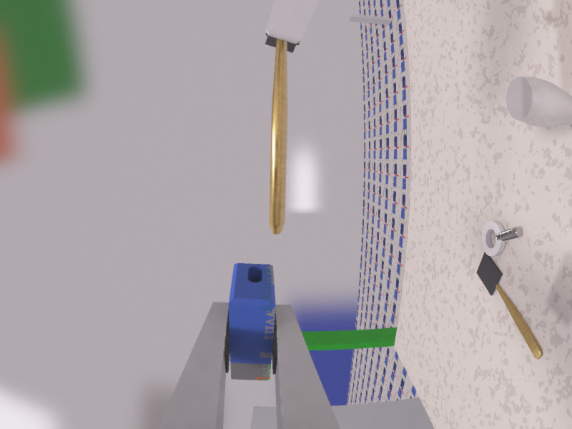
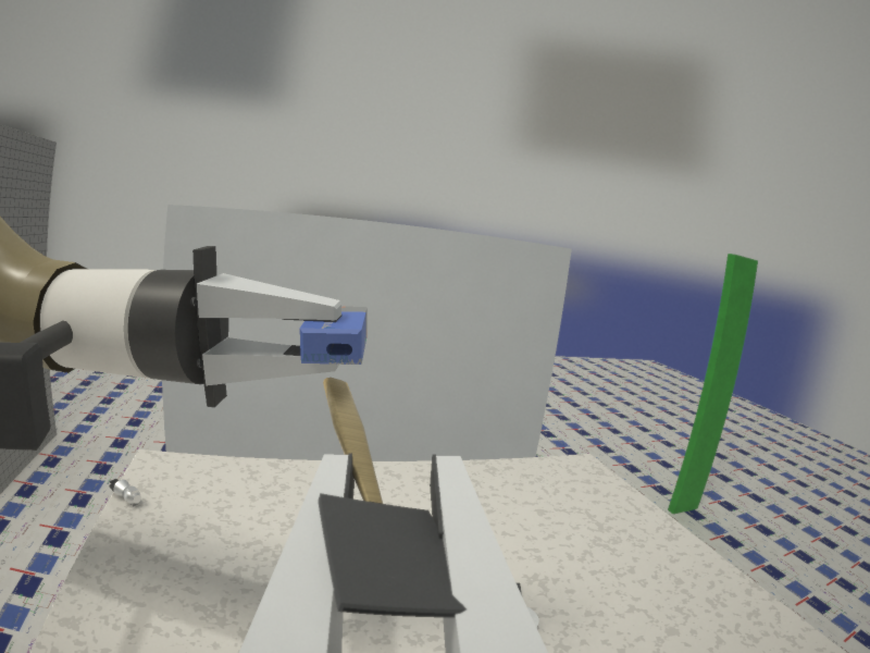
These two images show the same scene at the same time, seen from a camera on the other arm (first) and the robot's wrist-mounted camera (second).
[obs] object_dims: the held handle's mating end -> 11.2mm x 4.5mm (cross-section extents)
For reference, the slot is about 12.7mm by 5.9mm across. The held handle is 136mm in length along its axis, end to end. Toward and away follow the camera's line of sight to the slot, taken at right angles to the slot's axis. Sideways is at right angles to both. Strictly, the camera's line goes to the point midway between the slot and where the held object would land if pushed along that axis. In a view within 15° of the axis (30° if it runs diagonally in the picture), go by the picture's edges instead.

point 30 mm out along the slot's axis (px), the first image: (258, 207)
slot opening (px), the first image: (255, 274)
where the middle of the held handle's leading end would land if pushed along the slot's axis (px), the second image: (339, 365)
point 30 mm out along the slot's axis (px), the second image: (331, 372)
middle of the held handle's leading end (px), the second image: (334, 381)

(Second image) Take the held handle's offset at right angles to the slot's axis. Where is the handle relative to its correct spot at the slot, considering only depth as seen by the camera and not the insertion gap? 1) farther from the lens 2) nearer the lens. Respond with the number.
1
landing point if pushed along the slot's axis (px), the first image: (274, 274)

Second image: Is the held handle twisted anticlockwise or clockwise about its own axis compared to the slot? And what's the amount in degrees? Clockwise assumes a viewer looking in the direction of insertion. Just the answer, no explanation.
clockwise, 18 deg

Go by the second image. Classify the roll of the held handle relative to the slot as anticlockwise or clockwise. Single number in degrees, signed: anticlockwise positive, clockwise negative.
-18
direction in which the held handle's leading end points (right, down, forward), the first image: [-0.02, 0.99, 0.15]
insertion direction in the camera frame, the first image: [-0.08, 0.93, 0.36]
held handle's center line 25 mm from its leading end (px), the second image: (341, 402)
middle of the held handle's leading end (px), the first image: (277, 232)
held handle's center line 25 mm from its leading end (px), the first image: (278, 168)
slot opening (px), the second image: (339, 349)
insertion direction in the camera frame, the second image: [-0.08, -0.27, 0.96]

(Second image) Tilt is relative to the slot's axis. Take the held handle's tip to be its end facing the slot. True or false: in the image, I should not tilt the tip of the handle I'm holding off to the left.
True

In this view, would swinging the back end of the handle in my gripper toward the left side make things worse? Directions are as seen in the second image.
No

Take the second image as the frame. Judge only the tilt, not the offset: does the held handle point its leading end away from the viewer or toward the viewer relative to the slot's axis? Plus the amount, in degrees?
away, 6 deg

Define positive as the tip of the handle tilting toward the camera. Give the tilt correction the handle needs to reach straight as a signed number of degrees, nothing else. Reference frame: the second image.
6
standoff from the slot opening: 19.8 mm
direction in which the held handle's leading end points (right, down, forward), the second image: [-0.29, -0.23, 0.93]

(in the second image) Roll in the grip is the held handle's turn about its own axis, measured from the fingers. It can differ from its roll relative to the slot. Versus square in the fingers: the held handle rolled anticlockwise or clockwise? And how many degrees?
clockwise, 18 deg

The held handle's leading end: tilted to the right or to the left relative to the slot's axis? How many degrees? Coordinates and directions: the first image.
right, 3 deg

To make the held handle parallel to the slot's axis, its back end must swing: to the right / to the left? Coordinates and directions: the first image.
right
